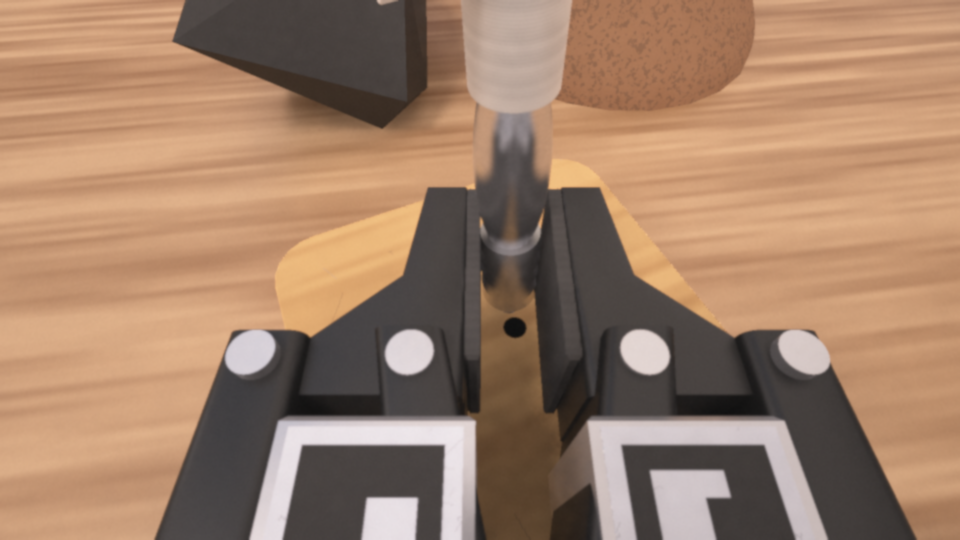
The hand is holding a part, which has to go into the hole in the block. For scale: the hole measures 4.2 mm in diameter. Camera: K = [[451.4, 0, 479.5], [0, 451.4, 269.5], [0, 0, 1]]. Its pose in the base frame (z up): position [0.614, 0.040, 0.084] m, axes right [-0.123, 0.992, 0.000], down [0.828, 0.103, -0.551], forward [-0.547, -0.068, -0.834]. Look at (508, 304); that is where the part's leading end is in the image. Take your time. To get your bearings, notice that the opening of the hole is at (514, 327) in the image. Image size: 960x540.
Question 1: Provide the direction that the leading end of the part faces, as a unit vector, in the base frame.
[-0.03, 0.04, -1.00]
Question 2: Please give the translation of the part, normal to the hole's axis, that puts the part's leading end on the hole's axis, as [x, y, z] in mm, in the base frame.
[3.1, 1.6, 0.0]
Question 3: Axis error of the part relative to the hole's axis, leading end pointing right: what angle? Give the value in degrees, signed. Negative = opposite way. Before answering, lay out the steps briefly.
Leading end at (508, 304)
50 mm back along its center line: (515, 26)
If it were straight, that would be at (539, 17)
The difference has a component of 22.4 px left
At about 11.84 px/mm, that's 22.4 / 11.84 = 1.9 mm
Its tail end leans asin(1.9 / 50) = 2° that way, so its leading end points right
So: 2
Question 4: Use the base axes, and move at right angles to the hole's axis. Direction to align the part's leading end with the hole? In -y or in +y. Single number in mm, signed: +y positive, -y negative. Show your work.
Move right ≈ 1.6 mm, along [0.03, 1.00, 0.00]
Move away from the camera ≈ -3.1 mm, along [-1.00, 0.03, 0.00]
y: 1.6 × 1.0 + -3.1 × 0.03 = 1.5 mm
So: 1.5
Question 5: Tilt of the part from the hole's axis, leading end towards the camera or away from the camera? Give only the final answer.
away
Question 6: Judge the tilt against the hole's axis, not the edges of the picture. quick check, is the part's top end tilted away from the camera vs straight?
no
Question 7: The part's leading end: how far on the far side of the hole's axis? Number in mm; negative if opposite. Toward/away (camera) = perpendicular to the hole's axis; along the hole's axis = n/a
3.1
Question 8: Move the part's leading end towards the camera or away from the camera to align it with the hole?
towards
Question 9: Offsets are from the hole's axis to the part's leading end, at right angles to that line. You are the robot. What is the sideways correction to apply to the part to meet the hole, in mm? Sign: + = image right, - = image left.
+1.6 mm
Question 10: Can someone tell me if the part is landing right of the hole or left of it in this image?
It's landing left of it.
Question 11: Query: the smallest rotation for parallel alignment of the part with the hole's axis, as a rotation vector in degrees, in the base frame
[-2, -2, 0]
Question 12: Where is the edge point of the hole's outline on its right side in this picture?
(526, 329)
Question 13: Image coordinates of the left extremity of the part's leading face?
(497, 303)
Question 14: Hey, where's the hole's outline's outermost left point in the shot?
(503, 325)
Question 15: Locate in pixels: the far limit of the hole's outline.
(516, 317)
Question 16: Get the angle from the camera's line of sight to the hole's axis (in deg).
27°
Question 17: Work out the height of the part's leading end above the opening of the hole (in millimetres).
2.6 mm
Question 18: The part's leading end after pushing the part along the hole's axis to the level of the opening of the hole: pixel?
(507, 311)
